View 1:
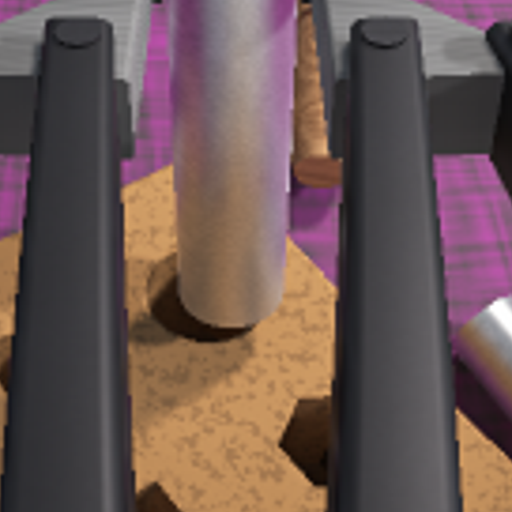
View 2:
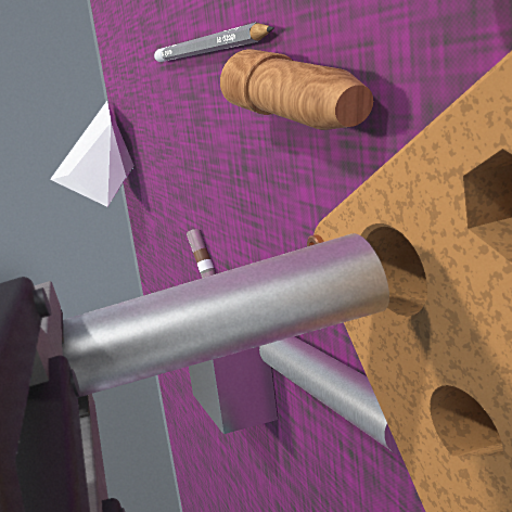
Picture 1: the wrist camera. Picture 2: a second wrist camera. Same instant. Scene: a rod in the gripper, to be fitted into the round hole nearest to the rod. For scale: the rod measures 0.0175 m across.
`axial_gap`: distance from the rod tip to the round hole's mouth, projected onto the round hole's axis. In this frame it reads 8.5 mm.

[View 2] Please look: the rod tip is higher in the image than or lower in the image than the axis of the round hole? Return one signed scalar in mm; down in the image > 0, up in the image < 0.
-1.2

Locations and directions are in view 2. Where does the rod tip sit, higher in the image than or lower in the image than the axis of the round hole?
Higher

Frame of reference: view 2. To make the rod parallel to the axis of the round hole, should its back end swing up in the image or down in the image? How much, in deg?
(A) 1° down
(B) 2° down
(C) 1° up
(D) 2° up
D

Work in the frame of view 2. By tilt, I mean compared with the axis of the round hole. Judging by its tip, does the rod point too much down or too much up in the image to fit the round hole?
up

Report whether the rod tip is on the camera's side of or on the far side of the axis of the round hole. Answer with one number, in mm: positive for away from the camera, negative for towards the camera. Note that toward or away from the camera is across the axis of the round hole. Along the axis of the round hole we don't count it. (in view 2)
-5.6

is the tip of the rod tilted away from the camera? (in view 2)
no

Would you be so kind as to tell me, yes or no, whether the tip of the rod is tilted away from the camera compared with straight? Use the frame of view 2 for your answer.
No

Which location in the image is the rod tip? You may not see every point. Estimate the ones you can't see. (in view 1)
(231, 288)

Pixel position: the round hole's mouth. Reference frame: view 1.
(204, 290)

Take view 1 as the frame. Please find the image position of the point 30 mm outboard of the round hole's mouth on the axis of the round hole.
(224, 193)

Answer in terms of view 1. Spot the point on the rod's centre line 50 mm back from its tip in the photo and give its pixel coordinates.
(231, 59)

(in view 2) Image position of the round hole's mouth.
(389, 272)

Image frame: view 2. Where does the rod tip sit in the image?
(366, 272)

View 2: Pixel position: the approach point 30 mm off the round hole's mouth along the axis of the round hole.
(263, 304)

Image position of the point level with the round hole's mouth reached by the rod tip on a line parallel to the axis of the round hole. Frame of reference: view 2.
(402, 263)

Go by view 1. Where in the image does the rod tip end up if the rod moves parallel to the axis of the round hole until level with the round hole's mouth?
(225, 312)
